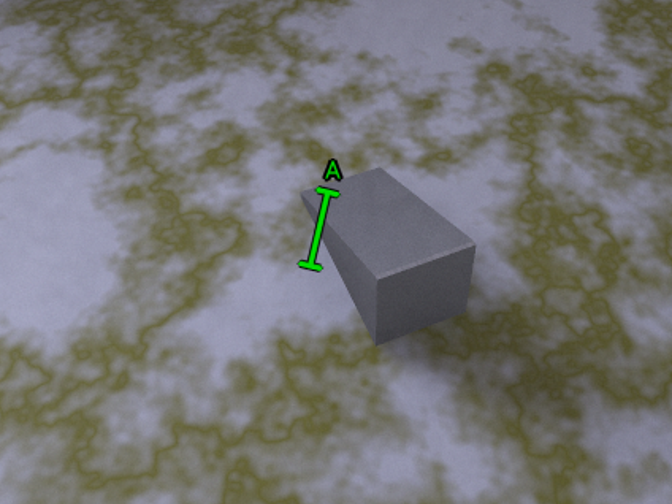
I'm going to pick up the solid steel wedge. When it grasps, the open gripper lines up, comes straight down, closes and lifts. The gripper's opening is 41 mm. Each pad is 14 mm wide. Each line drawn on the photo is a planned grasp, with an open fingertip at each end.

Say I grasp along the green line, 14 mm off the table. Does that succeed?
No
